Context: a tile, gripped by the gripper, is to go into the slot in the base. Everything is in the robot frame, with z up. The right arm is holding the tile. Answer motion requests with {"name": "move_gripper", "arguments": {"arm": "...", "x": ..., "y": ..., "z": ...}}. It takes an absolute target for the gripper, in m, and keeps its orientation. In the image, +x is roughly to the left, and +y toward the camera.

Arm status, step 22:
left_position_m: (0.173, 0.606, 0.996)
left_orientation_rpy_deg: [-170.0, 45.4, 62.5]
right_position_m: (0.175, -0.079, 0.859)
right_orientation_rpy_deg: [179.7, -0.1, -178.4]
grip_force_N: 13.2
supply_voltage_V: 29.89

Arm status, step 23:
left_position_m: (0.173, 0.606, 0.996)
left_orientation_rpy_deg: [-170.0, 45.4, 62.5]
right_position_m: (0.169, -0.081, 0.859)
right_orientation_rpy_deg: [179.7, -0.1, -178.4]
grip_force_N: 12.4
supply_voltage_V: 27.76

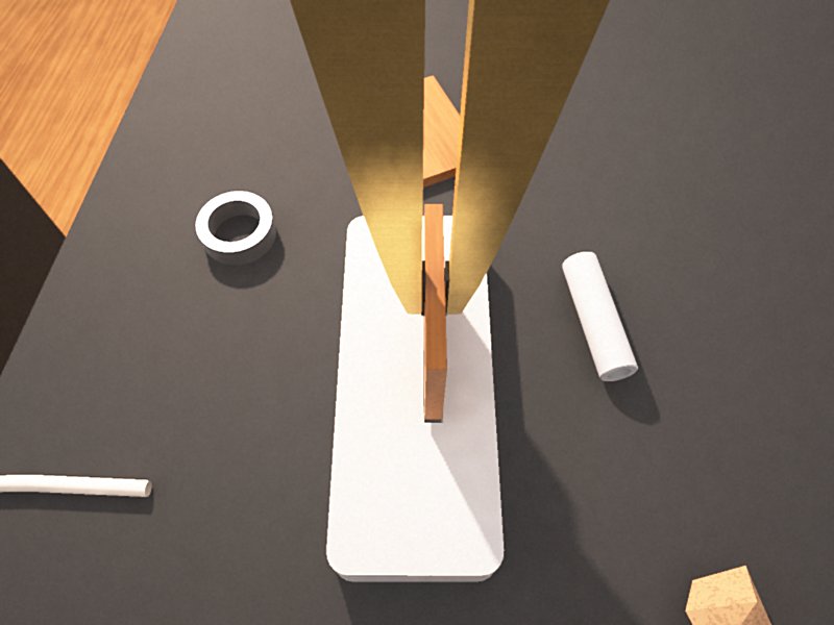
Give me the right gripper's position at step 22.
(0.175, -0.079, 0.859)
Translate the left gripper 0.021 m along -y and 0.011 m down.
{"name": "move_gripper", "arguments": {"arm": "left", "x": 0.173, "y": 0.585, "z": 0.985}}
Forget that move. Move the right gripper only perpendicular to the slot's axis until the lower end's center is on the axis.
{"name": "move_gripper", "arguments": {"arm": "right", "x": 0.169, "y": -0.081, "z": 0.859}}
